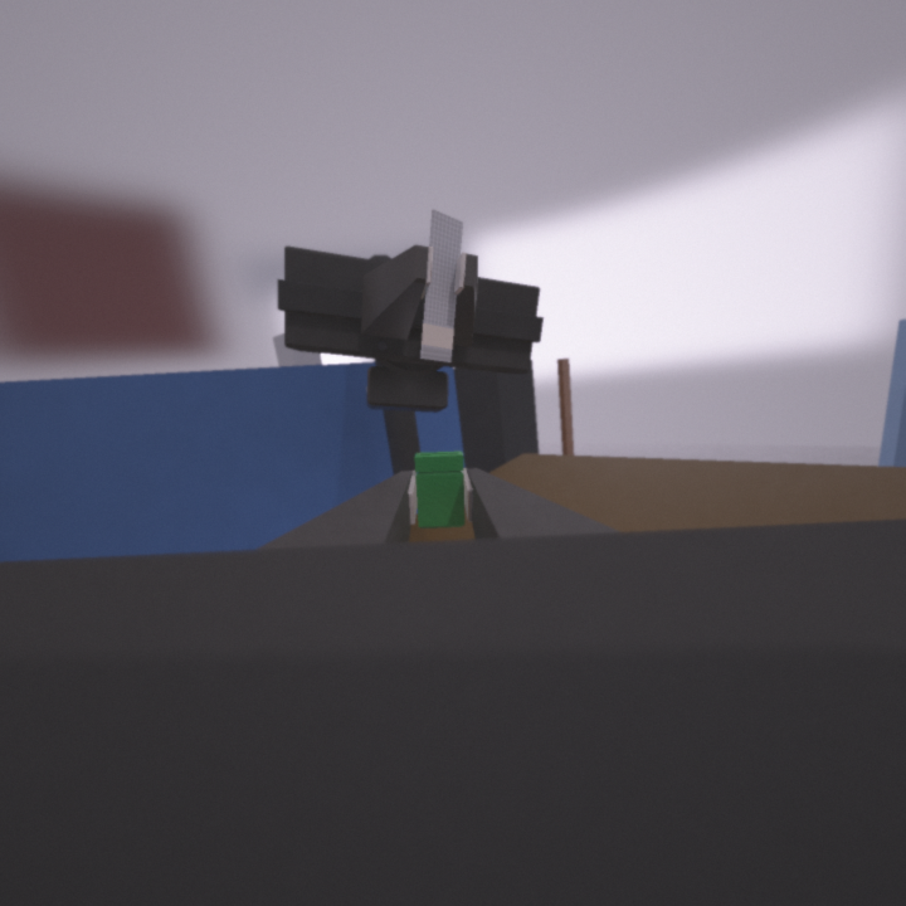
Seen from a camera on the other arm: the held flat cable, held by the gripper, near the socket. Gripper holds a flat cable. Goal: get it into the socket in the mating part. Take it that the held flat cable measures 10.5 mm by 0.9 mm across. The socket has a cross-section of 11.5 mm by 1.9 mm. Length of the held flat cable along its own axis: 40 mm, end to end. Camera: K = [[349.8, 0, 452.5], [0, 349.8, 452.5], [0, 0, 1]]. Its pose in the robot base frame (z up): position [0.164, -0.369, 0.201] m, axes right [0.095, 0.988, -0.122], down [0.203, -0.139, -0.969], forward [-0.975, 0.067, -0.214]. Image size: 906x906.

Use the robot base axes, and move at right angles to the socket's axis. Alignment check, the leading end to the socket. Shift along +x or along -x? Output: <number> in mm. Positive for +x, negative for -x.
+6.5

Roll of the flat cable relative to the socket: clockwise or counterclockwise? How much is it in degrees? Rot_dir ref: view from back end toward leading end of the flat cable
32.6 deg counterclockwise

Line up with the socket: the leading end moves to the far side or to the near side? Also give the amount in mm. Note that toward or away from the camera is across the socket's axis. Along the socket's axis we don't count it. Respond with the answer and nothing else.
6.6 mm to the near side

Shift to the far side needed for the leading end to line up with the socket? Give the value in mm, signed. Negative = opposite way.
-6.6

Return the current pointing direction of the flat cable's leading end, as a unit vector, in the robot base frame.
[-0.01, -0.22, -0.98]

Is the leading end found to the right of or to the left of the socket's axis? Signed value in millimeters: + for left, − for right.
-0.2

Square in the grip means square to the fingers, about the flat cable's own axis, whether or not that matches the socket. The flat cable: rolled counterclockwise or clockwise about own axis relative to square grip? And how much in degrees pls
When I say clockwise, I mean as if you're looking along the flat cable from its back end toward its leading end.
24.5 deg counterclockwise

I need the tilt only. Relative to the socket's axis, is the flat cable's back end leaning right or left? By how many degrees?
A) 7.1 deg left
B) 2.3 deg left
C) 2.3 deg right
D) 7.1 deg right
D

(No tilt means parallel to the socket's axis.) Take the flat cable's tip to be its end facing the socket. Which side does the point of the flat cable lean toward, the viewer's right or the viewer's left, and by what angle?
The viewer's left, 7.1°
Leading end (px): (436, 360)
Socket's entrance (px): (438, 453)
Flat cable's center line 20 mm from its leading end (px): (441, 291)
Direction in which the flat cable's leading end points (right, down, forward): [-0.10, 0.98, 0.20]
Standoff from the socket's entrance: 27.8 mm
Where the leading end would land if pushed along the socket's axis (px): (439, 449)
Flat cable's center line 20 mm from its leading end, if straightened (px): (433, 290)
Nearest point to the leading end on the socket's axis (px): (435, 359)
